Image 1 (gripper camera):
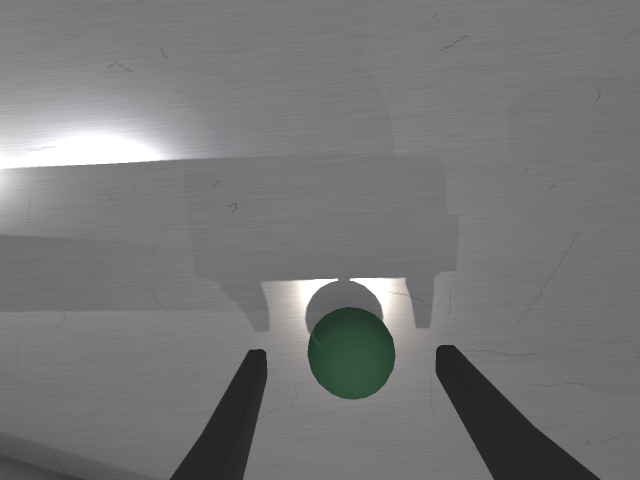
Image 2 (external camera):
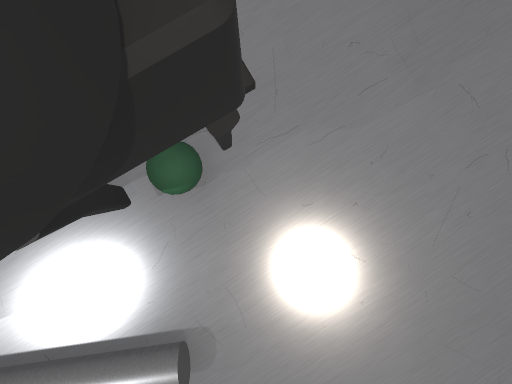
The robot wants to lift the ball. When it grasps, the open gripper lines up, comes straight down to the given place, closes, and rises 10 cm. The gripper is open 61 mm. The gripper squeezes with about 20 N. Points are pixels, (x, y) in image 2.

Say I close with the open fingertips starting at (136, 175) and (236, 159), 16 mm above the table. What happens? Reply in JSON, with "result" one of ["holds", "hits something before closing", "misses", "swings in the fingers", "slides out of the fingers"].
{"result": "holds"}
